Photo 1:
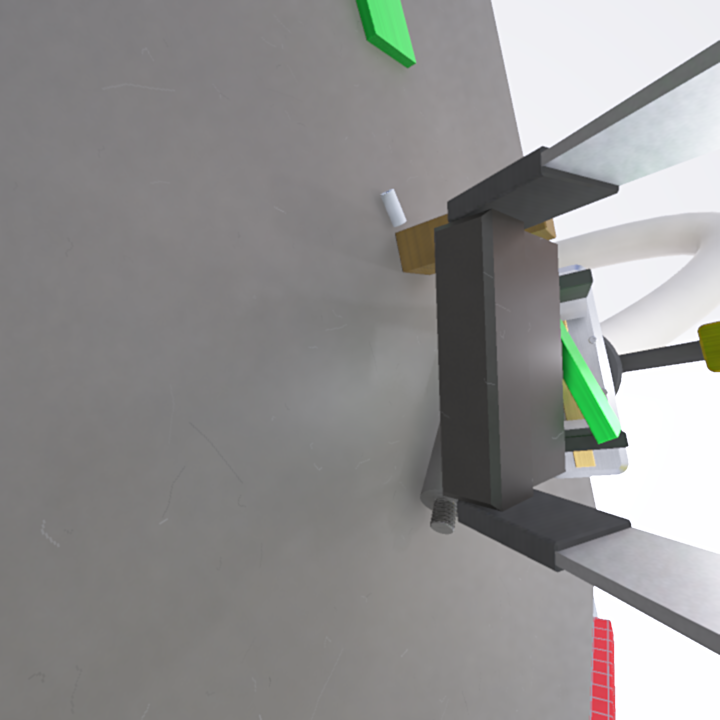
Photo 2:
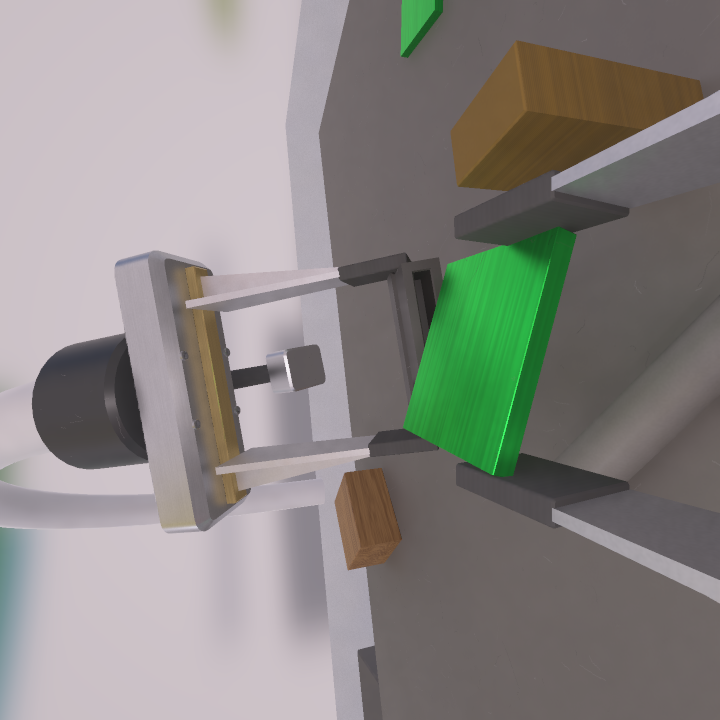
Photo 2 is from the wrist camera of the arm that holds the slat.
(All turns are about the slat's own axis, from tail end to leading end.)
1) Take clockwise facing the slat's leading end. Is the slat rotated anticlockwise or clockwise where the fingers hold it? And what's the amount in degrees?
Anticlockwise, 16°
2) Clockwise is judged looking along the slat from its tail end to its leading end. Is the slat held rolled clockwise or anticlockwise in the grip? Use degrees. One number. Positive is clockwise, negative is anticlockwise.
+16
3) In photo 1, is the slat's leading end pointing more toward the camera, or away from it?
Toward
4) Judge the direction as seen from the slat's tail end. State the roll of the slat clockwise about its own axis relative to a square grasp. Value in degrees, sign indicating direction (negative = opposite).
+16
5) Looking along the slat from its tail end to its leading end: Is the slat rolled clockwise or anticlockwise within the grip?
Clockwise
